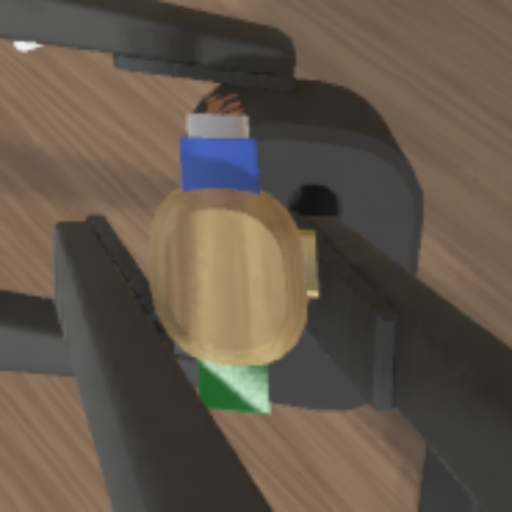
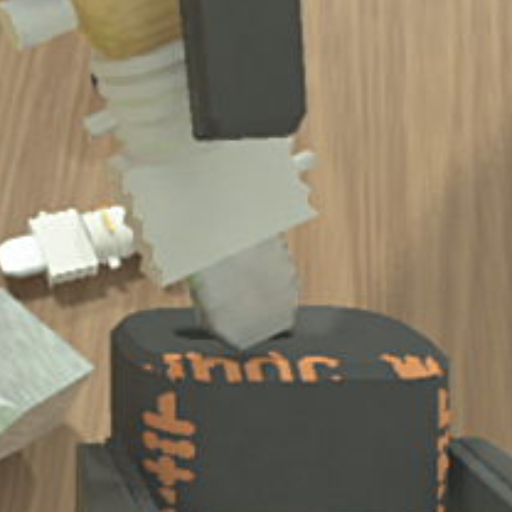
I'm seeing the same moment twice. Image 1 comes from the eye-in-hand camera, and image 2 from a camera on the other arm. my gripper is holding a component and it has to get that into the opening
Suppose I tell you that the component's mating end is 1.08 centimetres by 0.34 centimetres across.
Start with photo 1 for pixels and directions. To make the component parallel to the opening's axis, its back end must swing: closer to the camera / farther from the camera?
Farther
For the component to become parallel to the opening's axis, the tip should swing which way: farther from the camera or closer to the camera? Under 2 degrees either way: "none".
Closer
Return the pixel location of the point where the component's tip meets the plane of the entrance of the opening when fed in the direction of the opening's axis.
[232, 230]
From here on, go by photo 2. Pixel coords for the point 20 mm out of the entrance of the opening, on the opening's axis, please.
[232, 145]
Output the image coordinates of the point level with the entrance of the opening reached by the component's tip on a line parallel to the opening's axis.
[261, 355]
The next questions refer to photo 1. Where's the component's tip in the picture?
[234, 240]
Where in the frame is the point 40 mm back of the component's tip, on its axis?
[226, 270]
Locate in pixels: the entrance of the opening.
[311, 238]
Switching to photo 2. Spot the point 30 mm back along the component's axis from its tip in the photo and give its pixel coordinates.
[163, 65]
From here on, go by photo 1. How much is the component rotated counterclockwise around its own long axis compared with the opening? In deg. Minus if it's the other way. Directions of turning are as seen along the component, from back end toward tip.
7
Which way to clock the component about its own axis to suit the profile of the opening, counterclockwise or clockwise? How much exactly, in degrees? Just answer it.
Clockwise, 7 degrees
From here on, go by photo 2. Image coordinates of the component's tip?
[261, 333]
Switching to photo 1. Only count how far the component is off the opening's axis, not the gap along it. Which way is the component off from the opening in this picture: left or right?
left
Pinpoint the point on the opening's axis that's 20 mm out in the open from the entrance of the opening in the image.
[349, 337]
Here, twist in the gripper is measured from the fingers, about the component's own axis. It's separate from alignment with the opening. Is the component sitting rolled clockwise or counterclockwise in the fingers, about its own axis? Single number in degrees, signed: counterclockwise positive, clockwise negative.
-3
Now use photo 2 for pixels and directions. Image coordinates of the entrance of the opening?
[232, 331]
